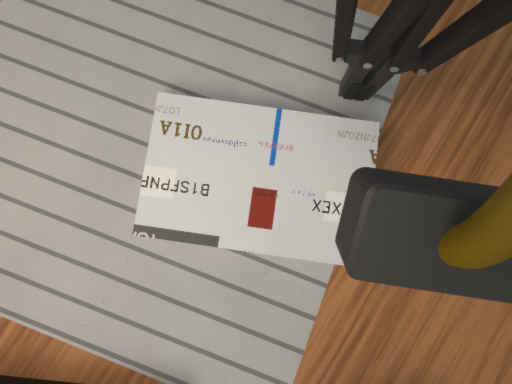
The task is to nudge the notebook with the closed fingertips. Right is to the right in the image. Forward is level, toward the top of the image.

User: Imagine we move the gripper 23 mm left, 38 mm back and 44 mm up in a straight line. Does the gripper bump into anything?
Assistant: No
